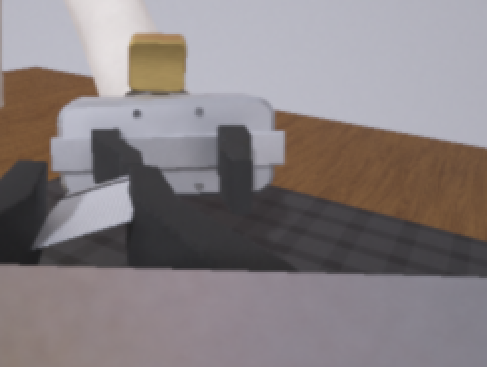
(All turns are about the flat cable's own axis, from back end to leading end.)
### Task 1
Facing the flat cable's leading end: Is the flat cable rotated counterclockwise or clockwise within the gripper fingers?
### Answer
clockwise

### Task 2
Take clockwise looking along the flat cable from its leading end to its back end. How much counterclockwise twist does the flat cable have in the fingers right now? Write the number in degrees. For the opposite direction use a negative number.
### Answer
-20.3

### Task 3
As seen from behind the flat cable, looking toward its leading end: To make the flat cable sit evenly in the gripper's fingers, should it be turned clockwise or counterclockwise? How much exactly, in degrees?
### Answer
clockwise, 20.3°
